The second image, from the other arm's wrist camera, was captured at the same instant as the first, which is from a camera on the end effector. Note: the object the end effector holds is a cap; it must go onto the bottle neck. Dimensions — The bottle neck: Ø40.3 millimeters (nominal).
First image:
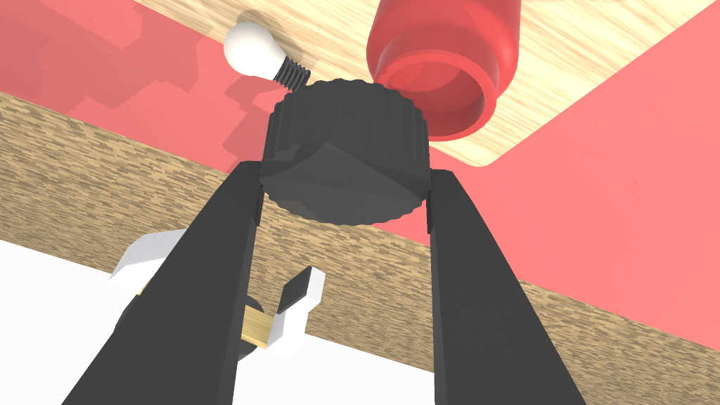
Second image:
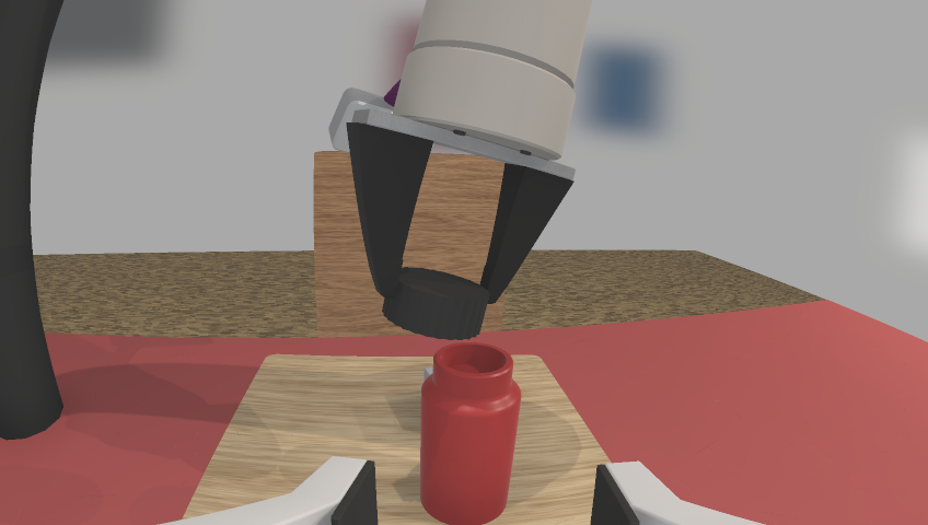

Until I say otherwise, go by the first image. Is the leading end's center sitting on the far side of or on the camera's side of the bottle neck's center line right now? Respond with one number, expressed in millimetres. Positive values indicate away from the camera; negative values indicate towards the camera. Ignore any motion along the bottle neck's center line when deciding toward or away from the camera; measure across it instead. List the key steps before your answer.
The first image: leading end at (348, 135), bottle neck at (431, 102)
The second image: leading end at (431, 319), bottle neck at (473, 357)
Let g be the gap along the axis, d the offset away from the first image's camera, and s the offset to the right in the first image
s ≈ -22.7 mm
In the first image it looks 13.0 mm out along the axis: 0.71 g + 0.7 d + 0.08 s = 13.0
In the second image it looks 16.3 mm out along the axis: 0.9 g - 0.38 d + 0.22 s = 16.3
Solving: g = 22.8 mm, d = -2.0 mm
So: -2.0
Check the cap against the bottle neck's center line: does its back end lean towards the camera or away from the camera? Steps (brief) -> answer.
Leading end at (348, 135)
10 mm back along its center line: (346, 163)
If it were straight, that would be at (340, 162)
The difference has a component of 0.7 px away from the camera
At about 2.04 px/mm, that's 0.7 / 2.04 = 0.3 mm
Its back end leans asin(0.3 / 10) = 2° that way, so its leading end points towards the camera
So: away
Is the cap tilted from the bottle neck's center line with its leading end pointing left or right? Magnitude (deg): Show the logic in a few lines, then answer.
Leading end at (348, 135)
10 mm back along its center line: (346, 163)
If it were straight, that would be at (340, 162)
The difference has a component of 6.5 px right
At about 3.51 px/mm, that's 6.5 / 3.51 = 1.9 mm
Its back end leans asin(1.9 / 10) = 11° that way, so its leading end points left
So: 11 deg left
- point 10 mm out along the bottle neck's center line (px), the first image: (427, 125)
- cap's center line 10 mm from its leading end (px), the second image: (436, 299)
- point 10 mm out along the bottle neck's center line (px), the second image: (474, 339)
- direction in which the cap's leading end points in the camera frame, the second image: [-0.23, 0.96, 0.18]
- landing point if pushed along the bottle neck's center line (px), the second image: (430, 363)
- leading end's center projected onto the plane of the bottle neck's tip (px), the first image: (364, 81)
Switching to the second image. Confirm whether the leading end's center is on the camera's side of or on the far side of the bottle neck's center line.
camera's side
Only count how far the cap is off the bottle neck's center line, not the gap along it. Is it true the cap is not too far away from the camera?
Yes
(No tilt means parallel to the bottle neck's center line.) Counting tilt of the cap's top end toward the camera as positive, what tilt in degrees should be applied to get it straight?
3°
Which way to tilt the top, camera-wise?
Toward the camera.
